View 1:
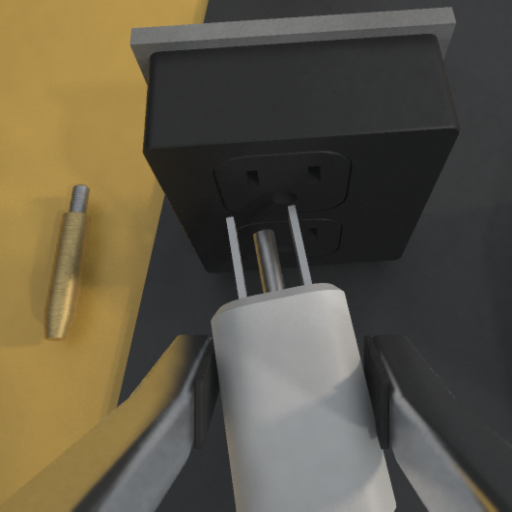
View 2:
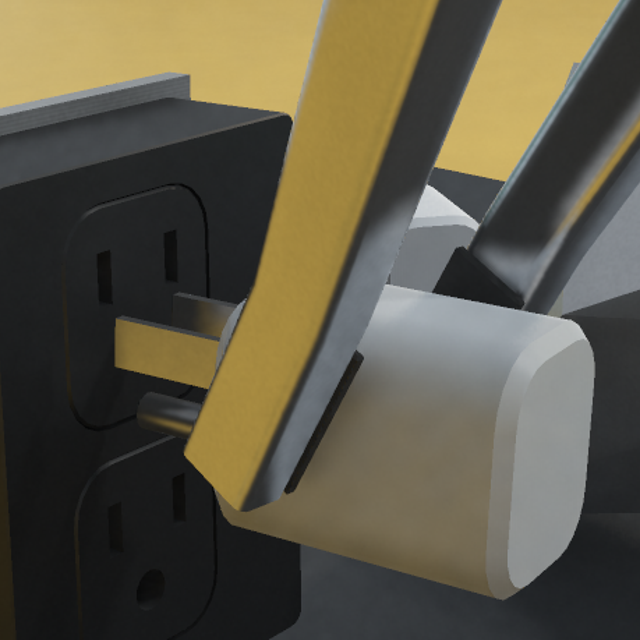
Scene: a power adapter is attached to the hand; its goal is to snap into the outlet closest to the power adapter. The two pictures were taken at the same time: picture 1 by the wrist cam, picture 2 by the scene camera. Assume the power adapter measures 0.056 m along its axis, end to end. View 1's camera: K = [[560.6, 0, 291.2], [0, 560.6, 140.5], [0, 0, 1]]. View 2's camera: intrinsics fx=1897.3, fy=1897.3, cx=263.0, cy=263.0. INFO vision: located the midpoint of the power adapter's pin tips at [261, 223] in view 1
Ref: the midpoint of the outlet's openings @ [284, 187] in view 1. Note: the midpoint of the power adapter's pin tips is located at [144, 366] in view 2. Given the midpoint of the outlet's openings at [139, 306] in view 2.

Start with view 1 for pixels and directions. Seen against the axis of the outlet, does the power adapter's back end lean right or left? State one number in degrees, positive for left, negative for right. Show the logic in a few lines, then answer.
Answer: Tip at [261, 223]
50 mm back along its center line: [311, 487]
If it were straight, that would be at [273, 494]
The difference has a component of 38.9 px right
At about 5.72 px/mm, that's 38.9 / 5.72 = 6.8 mm
Its back end leans asin(6.8 / 50) = 8° that way, so its tip points left
So: -8
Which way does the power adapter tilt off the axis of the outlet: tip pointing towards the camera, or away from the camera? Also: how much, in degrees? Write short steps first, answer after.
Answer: If it were straight, the power adapter would be seen about 69° from end-on
It's seen about 71° from end-on
Its back end leans 71 - 69 = 2° away from the camera, so its tip points towards the camera
So: Towards, 2°
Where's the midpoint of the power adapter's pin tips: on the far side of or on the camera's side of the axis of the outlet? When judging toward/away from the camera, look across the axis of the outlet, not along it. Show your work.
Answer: View 1: tip at [261, 223], outlet at [284, 187]
View 2: tip at [144, 366], outlet at [139, 306]
Let g be the gap along the axis, d the offset away from view 1's camera, and s the offset to the right in view 1
s ≈ -5.2 mm
In view 1 it looks 7.4 mm out along the axis: 0.91 g + 0.42 d + 0.01 s = 7.4
In view 2 it looks 7.4 mm across the axis (down is positive): 0.94 d - 0.35 s = 7.4
Solving: g = 5.4 mm, d = 5.9 mm
So: Far side
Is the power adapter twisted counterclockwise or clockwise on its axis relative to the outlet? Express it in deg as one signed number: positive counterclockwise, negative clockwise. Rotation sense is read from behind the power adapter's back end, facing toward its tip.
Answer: -1
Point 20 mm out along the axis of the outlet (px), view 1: [290, 280]
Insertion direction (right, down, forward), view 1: [-0.07, -0.87, 0.49]
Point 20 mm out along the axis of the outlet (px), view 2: [258, 332]
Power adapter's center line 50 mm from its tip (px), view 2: [502, 450]
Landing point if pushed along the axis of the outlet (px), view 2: [113, 358]
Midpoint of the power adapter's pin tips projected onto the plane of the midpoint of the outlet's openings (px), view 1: [260, 199]
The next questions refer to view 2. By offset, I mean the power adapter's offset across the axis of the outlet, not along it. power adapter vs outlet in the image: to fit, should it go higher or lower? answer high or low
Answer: high
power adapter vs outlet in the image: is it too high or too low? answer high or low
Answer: low
